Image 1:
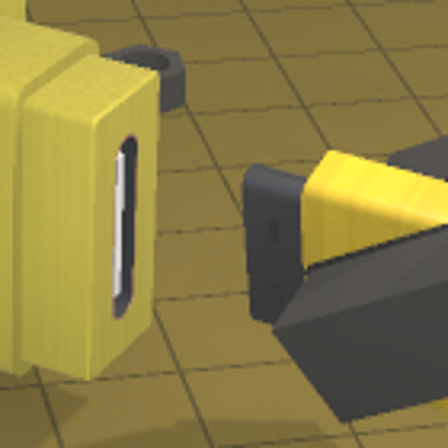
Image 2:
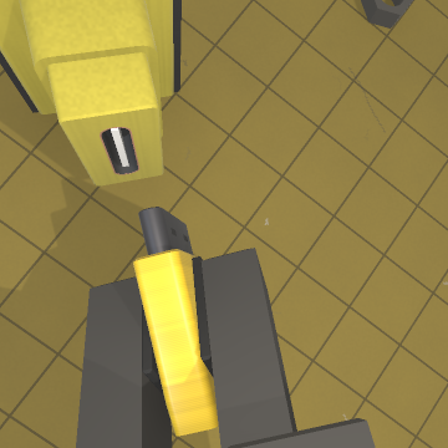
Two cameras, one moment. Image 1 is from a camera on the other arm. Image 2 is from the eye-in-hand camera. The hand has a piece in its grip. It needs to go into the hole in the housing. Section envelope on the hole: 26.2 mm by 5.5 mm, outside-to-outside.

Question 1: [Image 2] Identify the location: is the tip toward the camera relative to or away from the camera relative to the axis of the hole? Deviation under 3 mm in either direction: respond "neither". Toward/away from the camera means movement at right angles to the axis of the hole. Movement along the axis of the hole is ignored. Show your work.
Image 2: tip at (164, 218), hole at (121, 153)
Image 1: tip at (253, 242), hole at (124, 227)
Let g be the gap along the axis, d the offset away from image 2's camera, and s the offset to the right in image 2
s ≈ 5.8 mm
In image 2 it looks 14.7 mm out along the axis: 0.93 g + 0.36 d - 0.01 s = 14.7
In image 1 it looks -2.7 mm across the axis (down is positive): 0.85 d - 0.53 s = -2.7
Solving: g = 15.7 mm, d = 0.4 mm
So: neither
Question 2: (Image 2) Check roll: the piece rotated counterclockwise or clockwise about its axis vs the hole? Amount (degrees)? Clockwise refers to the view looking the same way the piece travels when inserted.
counterclockwise, 14 degrees
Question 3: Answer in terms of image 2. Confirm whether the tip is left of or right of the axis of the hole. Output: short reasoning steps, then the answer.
Tip at (164, 218), hole at (121, 153)
Gap along the axis ≈ 15.7 mm
Pushed straight in, it lands at (148, 149)
Its miss has a component of 27.0 px right
Scale that way ≈ 4.66 px/mm
Offset = 27.0 / 4.66 = 5.8 mm
So: right
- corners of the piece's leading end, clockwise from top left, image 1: (257, 156), (266, 301), (249, 325), (239, 179)
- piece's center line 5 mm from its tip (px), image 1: (288, 252)
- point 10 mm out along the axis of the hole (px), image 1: (193, 247)
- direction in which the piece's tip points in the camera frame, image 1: [-0.90, -0.24, 0.37]
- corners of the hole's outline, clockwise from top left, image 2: (99, 130), (128, 126), (139, 171), (116, 175)
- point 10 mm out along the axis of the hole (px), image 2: (132, 198)
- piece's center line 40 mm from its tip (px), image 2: (206, 397)
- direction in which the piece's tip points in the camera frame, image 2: [-0.23, -0.97, 0.02]
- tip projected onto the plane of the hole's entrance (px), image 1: (146, 212)
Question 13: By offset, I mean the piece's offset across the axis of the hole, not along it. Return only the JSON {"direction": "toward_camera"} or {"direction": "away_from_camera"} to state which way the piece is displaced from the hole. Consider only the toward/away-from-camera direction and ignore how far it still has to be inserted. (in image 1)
{"direction": "away_from_camera"}
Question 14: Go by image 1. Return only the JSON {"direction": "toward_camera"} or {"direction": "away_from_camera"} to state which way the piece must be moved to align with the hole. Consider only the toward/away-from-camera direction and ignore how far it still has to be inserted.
{"direction": "toward_camera"}
